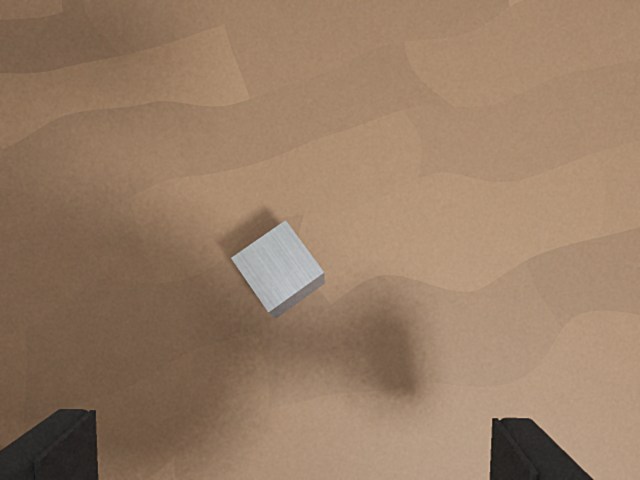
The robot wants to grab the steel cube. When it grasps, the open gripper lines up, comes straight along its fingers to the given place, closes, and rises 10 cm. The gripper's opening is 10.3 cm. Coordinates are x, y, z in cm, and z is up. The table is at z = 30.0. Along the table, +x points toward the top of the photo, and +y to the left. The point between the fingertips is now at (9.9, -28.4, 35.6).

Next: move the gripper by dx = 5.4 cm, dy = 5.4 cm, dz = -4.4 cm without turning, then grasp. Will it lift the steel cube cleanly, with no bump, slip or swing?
No.
